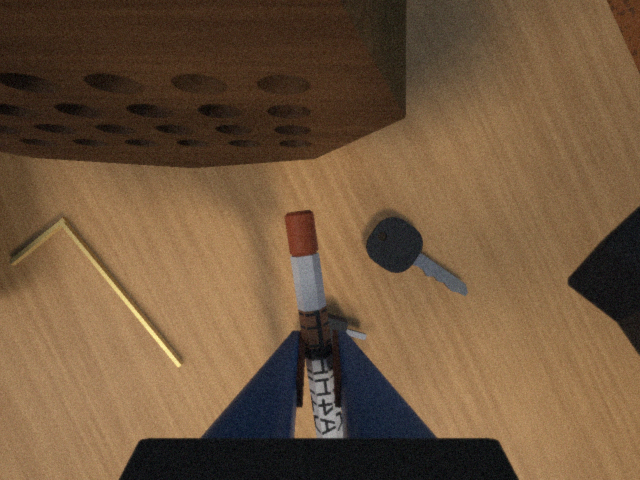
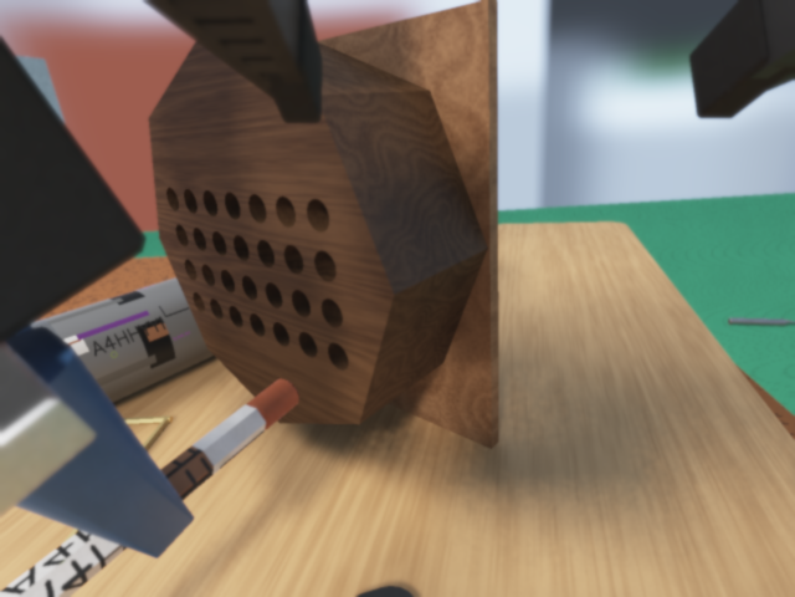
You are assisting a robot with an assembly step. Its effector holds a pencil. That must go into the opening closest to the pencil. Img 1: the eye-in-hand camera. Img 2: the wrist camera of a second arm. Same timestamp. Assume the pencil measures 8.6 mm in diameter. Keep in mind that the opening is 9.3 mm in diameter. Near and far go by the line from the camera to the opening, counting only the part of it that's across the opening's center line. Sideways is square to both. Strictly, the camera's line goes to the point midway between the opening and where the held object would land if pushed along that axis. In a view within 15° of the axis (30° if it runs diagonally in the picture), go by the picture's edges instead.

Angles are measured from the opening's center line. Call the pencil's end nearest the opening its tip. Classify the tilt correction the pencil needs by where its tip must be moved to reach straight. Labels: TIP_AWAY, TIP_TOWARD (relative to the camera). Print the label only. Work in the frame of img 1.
TIP_AWAY

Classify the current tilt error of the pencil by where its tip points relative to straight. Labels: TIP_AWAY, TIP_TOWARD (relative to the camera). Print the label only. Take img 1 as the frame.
TIP_TOWARD

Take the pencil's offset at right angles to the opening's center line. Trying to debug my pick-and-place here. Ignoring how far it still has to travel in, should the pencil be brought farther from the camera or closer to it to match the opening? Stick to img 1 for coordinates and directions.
Closer

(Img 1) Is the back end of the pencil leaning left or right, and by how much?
Right, 8°

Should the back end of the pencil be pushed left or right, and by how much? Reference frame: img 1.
Left, 8°

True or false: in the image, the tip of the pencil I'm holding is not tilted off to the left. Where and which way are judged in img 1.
False

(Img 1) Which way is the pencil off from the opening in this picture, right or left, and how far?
Right, 1 mm

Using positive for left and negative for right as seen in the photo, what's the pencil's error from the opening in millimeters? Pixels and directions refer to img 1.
-1 mm
